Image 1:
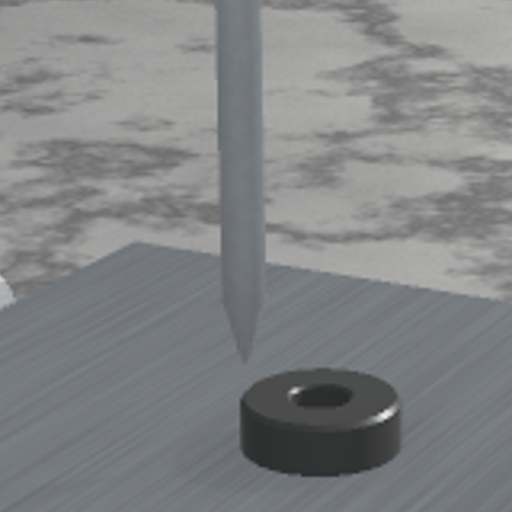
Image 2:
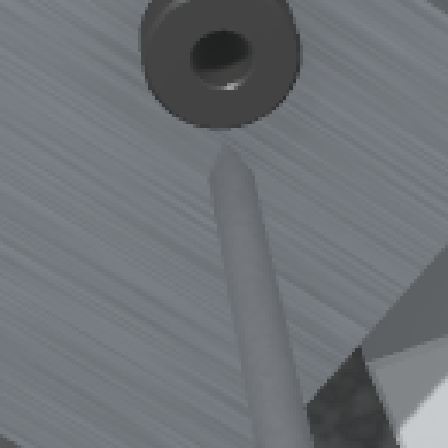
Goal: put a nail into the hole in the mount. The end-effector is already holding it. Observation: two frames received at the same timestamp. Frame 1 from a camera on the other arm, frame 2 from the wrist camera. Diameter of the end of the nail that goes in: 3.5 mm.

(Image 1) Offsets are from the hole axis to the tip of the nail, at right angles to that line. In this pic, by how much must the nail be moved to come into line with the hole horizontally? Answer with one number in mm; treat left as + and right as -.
-6 mm
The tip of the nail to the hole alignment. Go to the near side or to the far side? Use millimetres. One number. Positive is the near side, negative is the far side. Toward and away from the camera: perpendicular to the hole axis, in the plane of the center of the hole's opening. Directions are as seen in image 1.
-1
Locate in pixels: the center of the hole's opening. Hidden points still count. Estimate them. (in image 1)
(320, 395)
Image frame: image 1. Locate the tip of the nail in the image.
(245, 362)
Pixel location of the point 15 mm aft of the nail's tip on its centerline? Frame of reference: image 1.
(241, 179)
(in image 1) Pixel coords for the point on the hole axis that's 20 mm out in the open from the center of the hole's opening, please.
(317, 153)
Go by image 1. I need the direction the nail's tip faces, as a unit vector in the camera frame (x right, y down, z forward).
[0.01, 0.97, 0.24]
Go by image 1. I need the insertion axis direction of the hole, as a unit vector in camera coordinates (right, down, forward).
[0.01, 0.97, 0.24]
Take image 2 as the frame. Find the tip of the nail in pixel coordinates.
(224, 145)
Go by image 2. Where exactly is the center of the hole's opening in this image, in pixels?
(222, 60)
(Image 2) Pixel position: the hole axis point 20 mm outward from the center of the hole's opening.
(250, 191)
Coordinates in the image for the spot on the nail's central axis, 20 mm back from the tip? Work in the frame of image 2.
(253, 291)
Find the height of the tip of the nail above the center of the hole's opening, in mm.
3
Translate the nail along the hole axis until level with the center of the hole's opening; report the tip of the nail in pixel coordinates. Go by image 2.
(221, 126)
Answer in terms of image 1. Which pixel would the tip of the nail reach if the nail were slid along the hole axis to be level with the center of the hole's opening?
(246, 399)
